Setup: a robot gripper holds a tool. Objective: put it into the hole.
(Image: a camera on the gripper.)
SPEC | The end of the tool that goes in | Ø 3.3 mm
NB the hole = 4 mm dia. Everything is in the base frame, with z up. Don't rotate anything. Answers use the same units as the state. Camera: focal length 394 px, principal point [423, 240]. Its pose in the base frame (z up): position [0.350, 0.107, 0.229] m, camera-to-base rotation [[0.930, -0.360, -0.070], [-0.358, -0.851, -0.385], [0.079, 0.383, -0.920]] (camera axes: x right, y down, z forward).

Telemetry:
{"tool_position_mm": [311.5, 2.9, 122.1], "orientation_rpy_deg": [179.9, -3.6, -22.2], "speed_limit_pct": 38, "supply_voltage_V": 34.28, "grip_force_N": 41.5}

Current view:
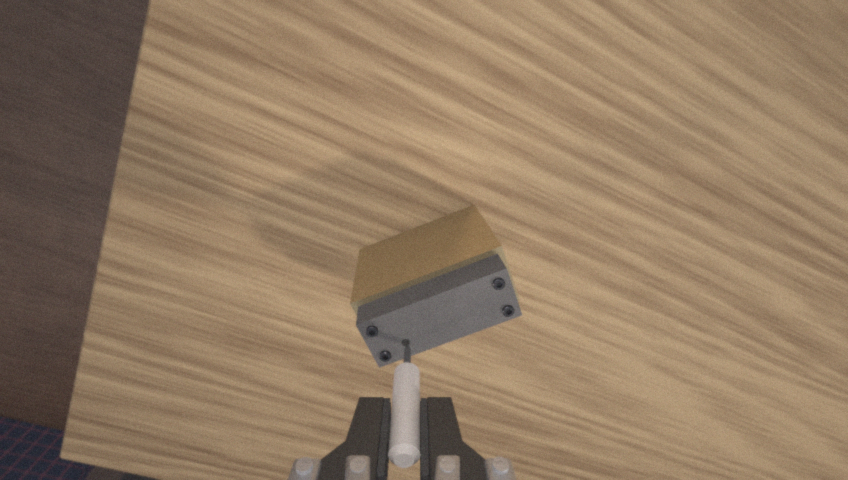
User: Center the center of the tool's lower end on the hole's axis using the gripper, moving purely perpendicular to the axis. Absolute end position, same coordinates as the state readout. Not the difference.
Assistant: [310.7, 3.4, 122.1]

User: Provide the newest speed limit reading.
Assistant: 38%

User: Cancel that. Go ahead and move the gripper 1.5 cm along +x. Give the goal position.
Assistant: [326.5, 2.9, 122.1]
